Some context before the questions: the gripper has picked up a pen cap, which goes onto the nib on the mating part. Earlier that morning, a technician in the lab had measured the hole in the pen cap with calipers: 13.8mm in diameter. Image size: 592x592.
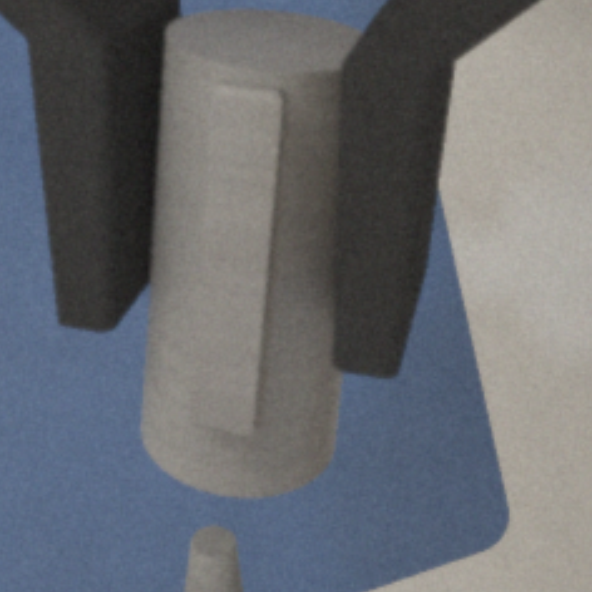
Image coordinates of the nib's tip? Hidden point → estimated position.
(213, 541)
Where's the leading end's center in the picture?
(237, 435)
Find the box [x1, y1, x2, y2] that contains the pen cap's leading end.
[141, 379, 334, 500]
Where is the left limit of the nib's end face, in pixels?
(191, 541)
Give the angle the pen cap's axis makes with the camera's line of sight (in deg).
55 degrees
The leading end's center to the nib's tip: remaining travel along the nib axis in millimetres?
7.7 mm
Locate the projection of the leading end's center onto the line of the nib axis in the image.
(213, 463)
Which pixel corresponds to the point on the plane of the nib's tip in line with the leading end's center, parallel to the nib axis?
(237, 510)
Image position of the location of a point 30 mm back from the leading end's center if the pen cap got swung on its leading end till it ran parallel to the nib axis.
(239, 118)
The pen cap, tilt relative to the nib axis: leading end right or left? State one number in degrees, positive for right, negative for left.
-4
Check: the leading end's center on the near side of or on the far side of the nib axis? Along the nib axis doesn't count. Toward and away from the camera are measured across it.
Far side
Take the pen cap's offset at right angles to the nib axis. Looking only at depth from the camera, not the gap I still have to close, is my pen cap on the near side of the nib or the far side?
It's on the far side.
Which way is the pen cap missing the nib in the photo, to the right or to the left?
It's missing it to the right.
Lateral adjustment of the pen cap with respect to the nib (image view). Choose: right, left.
Left
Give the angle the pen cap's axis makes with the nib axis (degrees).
4 degrees
